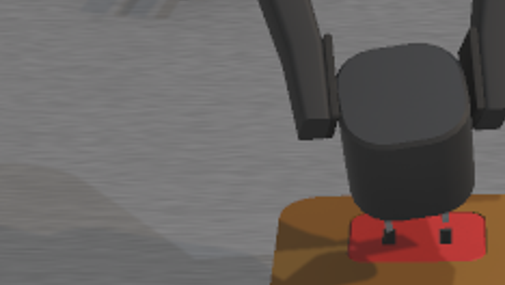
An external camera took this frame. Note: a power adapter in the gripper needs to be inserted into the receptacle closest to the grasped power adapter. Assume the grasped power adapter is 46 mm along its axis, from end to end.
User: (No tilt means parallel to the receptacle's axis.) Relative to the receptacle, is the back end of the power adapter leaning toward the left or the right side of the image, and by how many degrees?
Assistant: Toward the left side, 2 degrees
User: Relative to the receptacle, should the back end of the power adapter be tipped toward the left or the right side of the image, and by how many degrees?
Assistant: Toward the right side, 2 degrees
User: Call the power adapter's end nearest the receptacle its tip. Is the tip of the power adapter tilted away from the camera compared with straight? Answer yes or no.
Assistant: yes
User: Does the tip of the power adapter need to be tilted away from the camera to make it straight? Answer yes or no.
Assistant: no
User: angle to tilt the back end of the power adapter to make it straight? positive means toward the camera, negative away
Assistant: -30°
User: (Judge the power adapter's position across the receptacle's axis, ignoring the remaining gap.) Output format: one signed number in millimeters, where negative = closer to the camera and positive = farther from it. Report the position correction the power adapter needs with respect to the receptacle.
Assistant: 3.5
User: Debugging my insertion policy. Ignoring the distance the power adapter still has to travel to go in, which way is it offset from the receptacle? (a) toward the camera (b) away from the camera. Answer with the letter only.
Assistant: a
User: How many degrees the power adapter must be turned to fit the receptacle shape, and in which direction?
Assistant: 8° clockwise
